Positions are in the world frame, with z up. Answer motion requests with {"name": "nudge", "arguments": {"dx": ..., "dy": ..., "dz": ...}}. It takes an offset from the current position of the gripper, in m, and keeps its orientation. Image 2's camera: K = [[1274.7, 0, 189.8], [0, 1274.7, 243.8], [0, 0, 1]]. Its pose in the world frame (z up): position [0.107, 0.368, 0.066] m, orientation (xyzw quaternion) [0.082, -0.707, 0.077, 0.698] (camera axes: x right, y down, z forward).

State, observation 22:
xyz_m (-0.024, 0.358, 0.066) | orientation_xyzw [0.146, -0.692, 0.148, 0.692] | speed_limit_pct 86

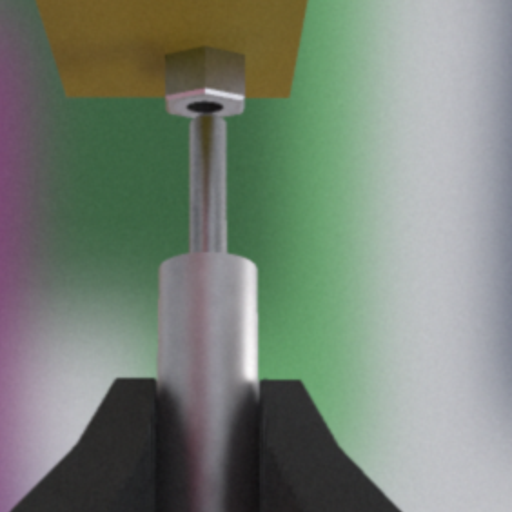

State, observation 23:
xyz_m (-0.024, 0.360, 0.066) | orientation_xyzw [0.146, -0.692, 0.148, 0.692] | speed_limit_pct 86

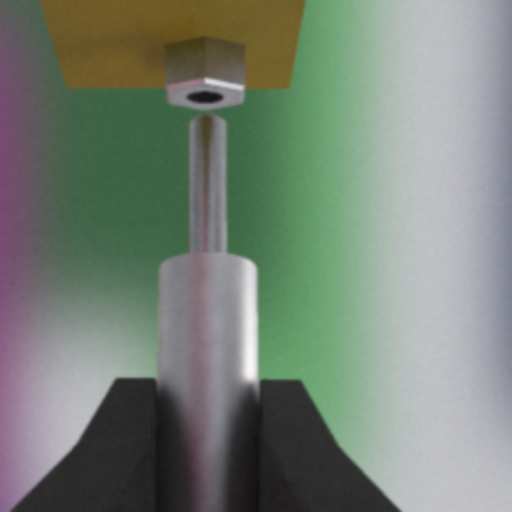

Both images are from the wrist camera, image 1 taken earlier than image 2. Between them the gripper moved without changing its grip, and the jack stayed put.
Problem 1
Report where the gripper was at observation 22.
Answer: (-0.024, 0.358, 0.066)

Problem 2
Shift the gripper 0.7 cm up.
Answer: {"name": "nudge", "arguments": {"dx": 0.000, "dy": 0.000, "dz": 0.007}}

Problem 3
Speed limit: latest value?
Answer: 86%
